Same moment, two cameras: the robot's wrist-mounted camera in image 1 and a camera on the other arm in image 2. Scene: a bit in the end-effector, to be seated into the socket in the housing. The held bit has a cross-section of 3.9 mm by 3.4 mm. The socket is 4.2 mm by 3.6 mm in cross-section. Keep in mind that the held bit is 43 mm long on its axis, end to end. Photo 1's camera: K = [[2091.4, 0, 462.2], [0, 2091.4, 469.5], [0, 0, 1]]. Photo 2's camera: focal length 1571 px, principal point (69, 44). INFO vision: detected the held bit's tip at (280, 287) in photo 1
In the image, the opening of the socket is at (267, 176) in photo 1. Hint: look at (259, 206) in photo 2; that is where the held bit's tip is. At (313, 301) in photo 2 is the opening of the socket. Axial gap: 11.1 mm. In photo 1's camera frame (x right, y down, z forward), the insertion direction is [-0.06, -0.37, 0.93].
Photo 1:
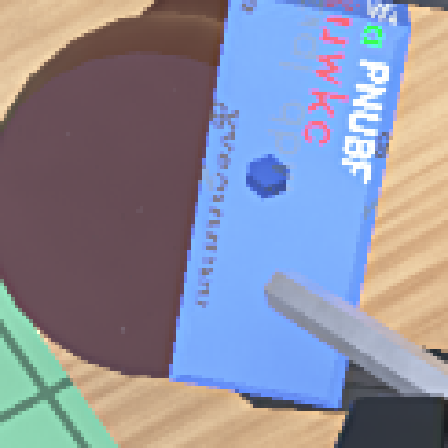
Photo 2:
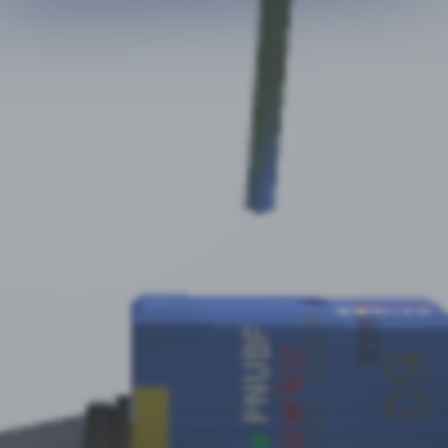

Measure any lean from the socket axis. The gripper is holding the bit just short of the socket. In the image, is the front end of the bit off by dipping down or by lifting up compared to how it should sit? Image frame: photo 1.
up

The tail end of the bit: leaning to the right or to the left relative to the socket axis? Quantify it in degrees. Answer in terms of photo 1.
33° right

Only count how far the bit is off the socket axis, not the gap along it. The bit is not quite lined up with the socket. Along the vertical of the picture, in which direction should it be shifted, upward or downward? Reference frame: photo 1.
Upward

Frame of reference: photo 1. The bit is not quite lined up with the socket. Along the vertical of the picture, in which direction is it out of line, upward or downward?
Downward

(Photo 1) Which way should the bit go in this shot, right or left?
It should go left.

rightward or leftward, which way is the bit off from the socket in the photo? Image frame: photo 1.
rightward
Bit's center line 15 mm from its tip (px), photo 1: (379, 349)
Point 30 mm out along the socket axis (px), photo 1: (255, 270)
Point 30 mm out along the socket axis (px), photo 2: (316, 41)
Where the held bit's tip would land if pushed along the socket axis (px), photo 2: (258, 303)
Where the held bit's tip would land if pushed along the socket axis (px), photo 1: (283, 253)

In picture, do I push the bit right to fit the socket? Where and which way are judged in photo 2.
Yes

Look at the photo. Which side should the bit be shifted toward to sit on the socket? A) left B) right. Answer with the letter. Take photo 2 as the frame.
B

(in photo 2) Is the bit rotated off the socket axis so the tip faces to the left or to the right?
Left

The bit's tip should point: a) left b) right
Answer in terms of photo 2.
b
